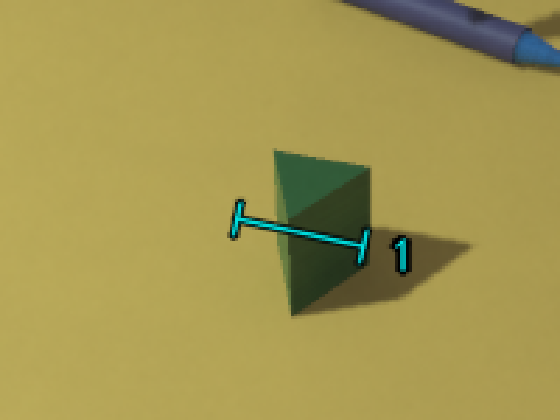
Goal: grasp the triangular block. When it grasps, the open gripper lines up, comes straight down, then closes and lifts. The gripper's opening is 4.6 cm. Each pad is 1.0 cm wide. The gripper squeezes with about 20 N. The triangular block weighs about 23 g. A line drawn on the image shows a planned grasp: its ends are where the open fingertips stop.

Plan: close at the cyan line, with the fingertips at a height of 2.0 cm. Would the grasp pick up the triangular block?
Yes
